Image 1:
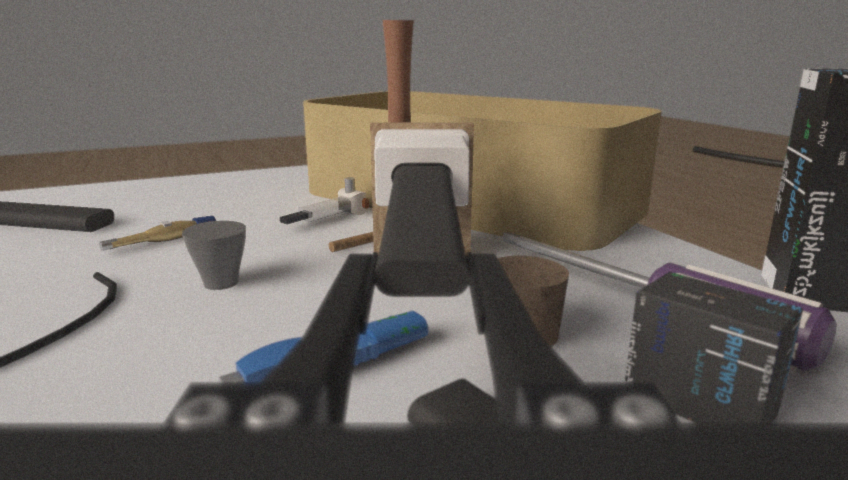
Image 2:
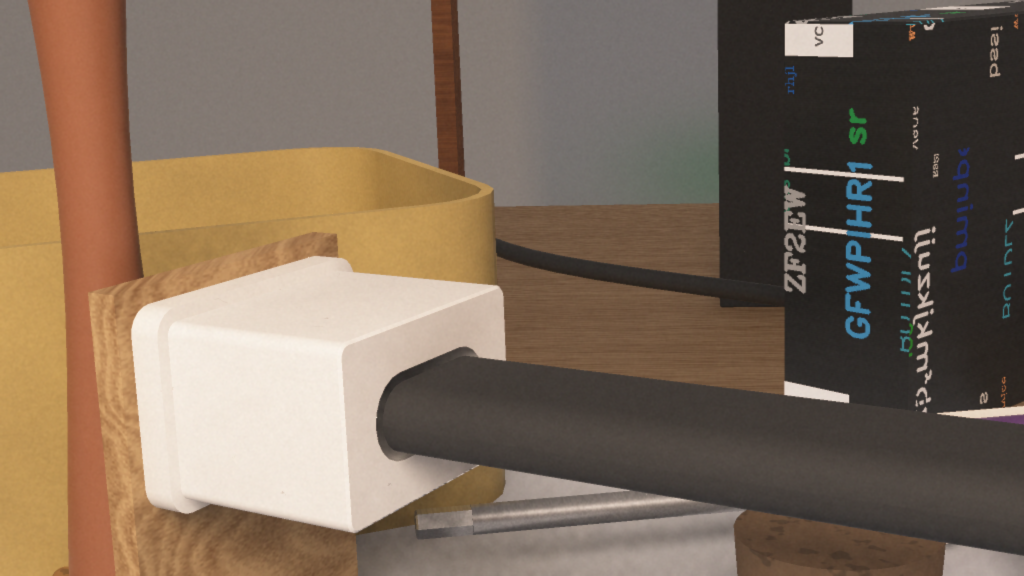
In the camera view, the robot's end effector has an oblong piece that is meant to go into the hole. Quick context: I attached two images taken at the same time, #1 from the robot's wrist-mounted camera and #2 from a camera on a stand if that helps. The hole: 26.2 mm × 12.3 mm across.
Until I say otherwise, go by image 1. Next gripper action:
It's lined up and straight, so push it straight in.

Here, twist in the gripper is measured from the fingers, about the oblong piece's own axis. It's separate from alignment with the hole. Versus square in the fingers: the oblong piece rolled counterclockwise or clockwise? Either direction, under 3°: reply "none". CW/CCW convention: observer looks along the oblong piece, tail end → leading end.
none
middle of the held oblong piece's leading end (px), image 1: [422, 177]
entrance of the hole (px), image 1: [422, 176]
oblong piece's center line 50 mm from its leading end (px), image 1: [422, 210]
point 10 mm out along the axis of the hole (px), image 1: [422, 182]
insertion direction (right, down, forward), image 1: [0.00, -0.33, 0.94]
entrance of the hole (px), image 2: [432, 402]
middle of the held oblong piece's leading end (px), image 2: [433, 402]
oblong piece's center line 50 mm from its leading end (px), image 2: [774, 451]
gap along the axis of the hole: 0.1 mm
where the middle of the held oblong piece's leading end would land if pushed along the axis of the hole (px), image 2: [432, 402]
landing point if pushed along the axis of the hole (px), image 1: [422, 176]
